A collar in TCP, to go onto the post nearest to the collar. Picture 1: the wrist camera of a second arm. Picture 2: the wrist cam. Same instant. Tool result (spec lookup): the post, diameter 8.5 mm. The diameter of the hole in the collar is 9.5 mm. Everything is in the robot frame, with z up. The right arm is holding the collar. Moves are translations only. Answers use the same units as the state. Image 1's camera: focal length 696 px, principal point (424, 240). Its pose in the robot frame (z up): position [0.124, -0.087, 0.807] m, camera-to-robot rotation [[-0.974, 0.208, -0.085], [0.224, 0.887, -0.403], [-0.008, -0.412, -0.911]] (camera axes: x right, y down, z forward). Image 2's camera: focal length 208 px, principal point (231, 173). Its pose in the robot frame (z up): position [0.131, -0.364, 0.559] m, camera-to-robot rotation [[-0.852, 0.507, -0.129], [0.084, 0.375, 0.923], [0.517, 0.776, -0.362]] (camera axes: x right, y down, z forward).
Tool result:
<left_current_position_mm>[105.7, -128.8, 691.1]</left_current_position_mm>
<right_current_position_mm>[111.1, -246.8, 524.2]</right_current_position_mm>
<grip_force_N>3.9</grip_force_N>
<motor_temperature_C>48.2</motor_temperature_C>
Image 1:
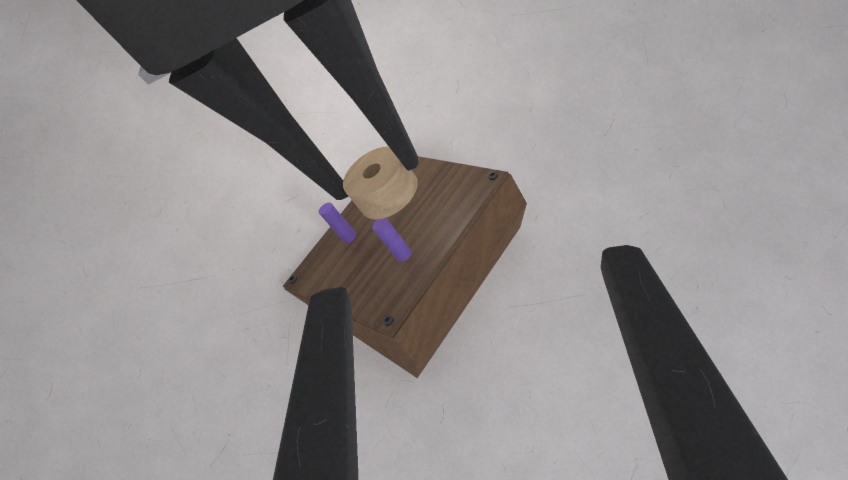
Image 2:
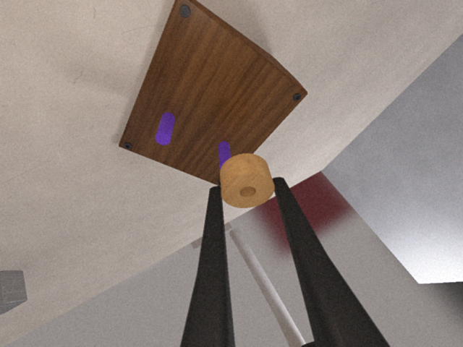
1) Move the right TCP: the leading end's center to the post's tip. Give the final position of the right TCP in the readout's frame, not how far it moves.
[118.0, -238.8, 511.4]
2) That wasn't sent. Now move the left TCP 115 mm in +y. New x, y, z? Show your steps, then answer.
Now at [105.7, -128.8, 691.1]
Move by [0.0, 115.0, 0.0]
x: 105.7 + 0.0 = 105.7
y: -128.8 + 115.0 = -13.8
z: 691.1 + 0.0 = 691.1
Answer: [105.7, -13.8, 691.1]
